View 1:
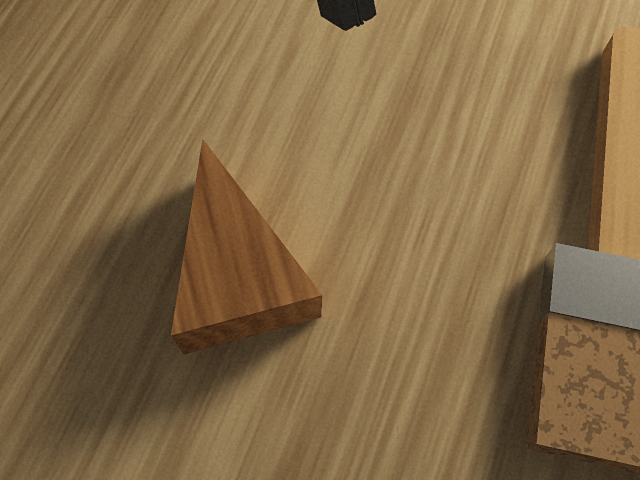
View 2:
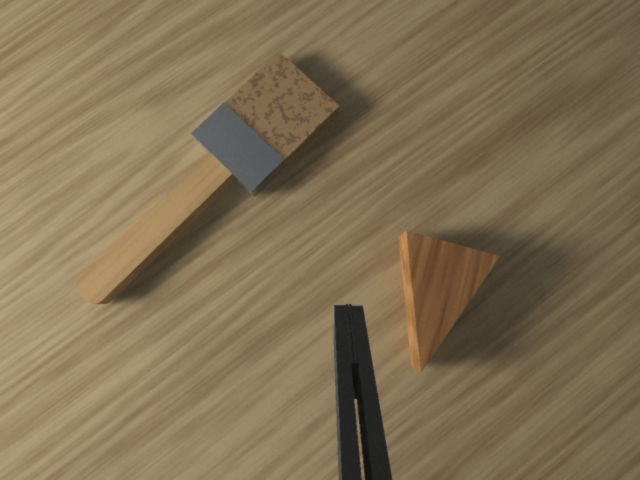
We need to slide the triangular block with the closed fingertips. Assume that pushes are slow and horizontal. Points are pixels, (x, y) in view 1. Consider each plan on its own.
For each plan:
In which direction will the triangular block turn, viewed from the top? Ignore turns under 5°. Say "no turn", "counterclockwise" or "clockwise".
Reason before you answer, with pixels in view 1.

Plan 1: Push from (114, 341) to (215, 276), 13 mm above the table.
Center of mass: (235, 265)
Looking along the push, its line passes 1 mm left of the center of mass.
The fingertip meets that side 40° from head-on, so it slides along it, and the force ends up right of the center of mass.
That turns it counterclockwise.
Answer: counterclockwise

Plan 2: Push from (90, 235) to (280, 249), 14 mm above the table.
Center of mass: (235, 265)
Looking along the push, its line passes 6 mm left of the center of mass.
Pushing on the left turns it clockwise.
Answer: clockwise
